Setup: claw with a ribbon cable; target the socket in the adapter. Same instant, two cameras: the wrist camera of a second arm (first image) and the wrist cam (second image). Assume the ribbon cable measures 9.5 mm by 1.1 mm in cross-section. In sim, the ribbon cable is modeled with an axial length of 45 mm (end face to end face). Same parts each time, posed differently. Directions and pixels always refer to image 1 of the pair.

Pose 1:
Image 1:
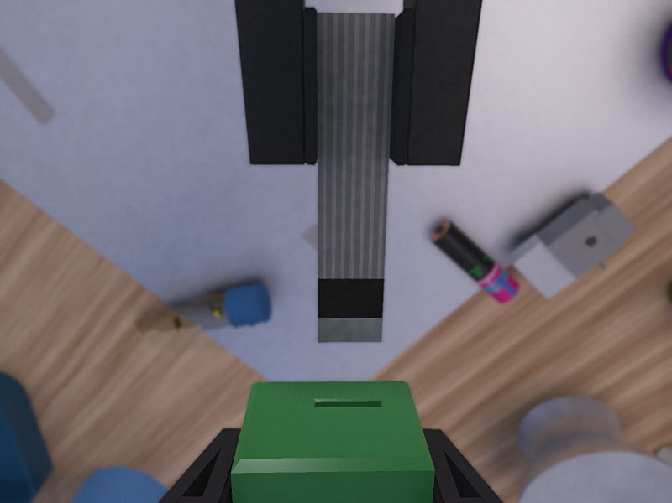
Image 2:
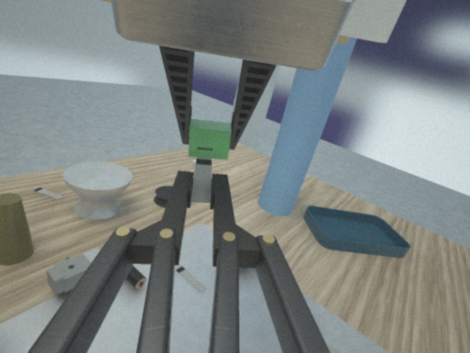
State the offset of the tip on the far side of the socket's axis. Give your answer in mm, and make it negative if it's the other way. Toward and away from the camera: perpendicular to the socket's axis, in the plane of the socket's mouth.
0.0

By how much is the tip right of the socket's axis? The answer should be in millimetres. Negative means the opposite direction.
0.0

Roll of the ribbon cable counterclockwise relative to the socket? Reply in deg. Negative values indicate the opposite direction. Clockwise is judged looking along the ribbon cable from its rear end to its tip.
0.0

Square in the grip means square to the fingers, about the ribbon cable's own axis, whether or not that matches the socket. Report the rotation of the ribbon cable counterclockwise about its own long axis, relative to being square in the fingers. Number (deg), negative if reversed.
0.0
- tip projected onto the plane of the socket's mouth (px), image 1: (348, 402)
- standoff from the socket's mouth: 10.7 mm

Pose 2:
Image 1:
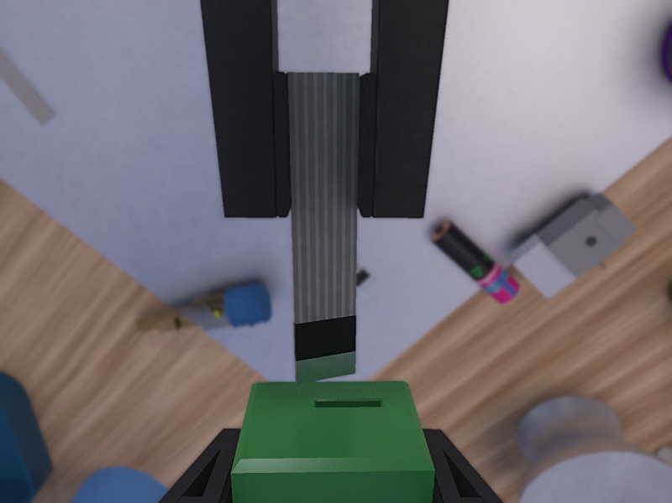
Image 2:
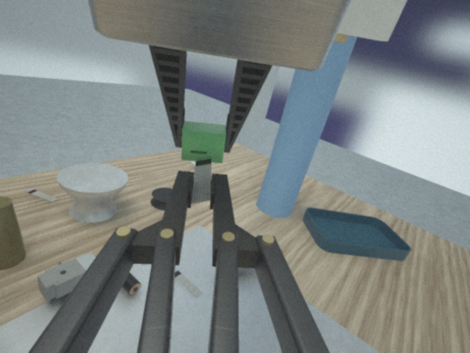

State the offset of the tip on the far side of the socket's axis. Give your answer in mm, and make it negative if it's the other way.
1.0

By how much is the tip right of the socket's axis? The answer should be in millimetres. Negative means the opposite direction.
-3.6

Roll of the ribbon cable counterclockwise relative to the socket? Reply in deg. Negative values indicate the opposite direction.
17.0

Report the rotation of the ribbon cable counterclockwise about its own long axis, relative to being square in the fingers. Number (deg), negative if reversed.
17.0
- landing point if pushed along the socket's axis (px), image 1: (325, 398)
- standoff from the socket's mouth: 3.8 mm

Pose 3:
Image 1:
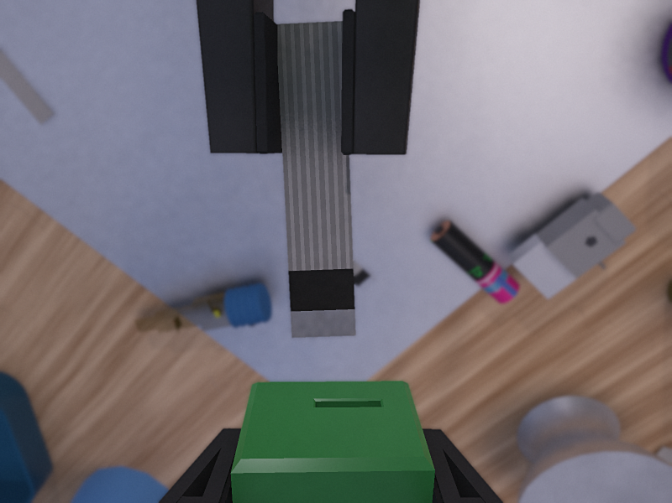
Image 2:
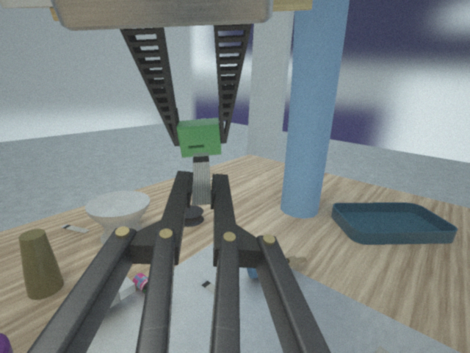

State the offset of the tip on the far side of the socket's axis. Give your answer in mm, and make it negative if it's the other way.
0.0

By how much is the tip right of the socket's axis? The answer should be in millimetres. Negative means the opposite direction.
-3.8

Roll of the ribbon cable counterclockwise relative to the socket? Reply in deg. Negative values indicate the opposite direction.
-2.4

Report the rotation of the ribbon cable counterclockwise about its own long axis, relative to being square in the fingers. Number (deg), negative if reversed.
8.4
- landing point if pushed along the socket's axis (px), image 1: (323, 402)
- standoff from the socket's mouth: 11.4 mm

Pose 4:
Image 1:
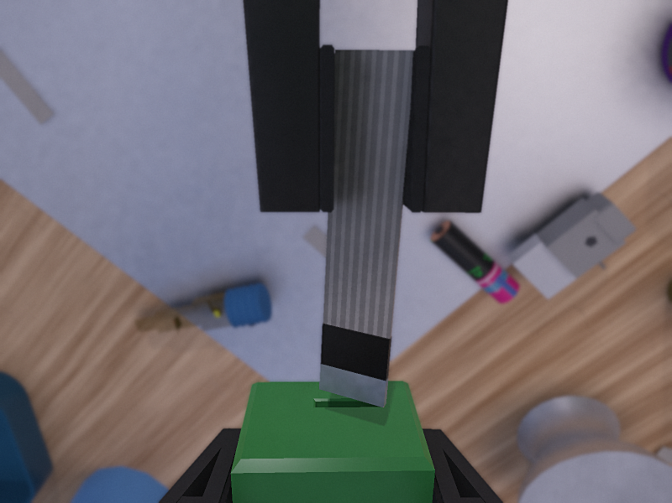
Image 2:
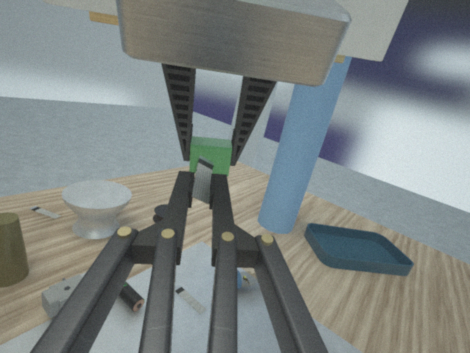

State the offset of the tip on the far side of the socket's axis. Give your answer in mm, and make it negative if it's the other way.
-7.3

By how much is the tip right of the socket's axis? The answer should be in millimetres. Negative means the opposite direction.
0.5

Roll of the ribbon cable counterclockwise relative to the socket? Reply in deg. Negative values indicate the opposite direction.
-25.4

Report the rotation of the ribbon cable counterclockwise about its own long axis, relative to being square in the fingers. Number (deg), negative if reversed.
-25.4
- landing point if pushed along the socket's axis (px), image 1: (351, 432)
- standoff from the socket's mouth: 6.0 mm
